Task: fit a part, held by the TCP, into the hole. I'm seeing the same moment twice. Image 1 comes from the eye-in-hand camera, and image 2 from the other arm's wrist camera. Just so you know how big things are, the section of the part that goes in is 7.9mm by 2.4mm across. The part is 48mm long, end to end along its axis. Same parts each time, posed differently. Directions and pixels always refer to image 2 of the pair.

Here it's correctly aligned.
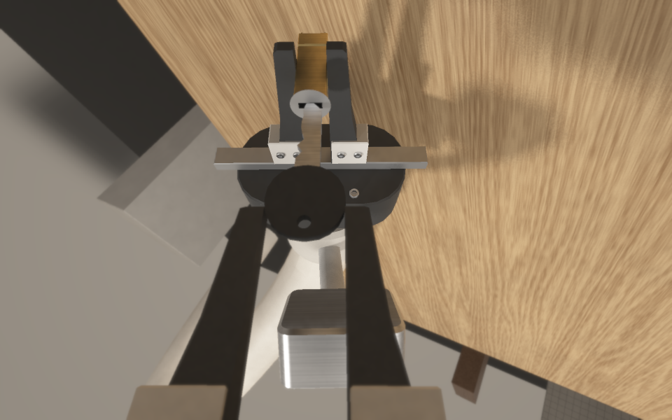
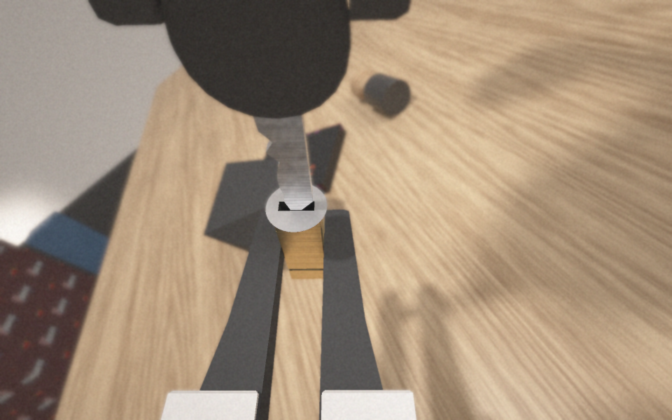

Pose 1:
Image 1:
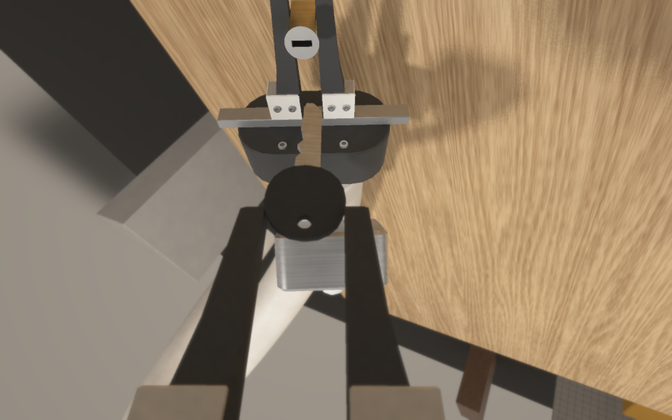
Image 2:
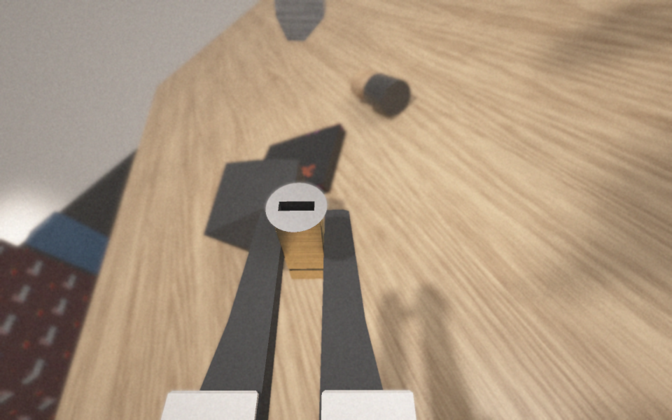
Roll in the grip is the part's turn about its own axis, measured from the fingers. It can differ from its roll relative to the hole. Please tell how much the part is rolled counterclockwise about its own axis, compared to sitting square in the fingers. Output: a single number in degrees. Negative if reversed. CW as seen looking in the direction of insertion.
-6

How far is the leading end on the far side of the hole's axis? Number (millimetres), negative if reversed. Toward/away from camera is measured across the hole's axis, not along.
0.3

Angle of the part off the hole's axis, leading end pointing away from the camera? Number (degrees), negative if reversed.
3

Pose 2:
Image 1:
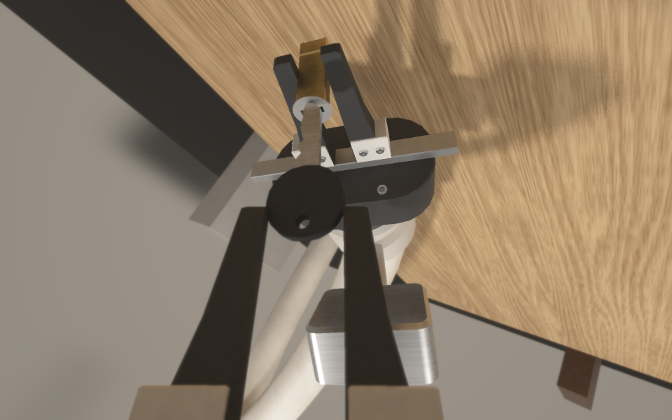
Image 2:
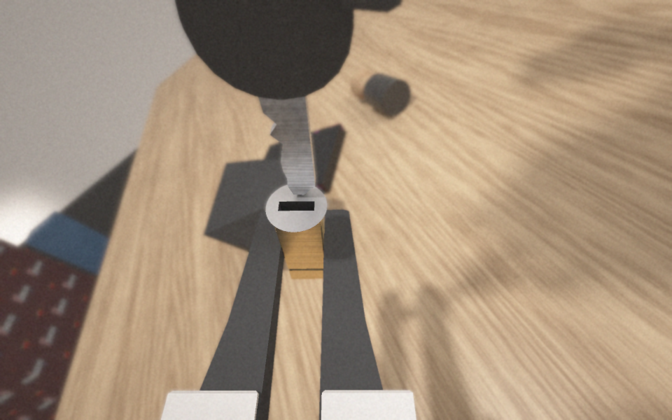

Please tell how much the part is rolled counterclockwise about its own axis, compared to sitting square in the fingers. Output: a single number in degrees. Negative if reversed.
13

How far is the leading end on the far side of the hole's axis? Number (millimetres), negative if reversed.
3.5

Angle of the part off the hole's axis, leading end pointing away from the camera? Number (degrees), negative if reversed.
0
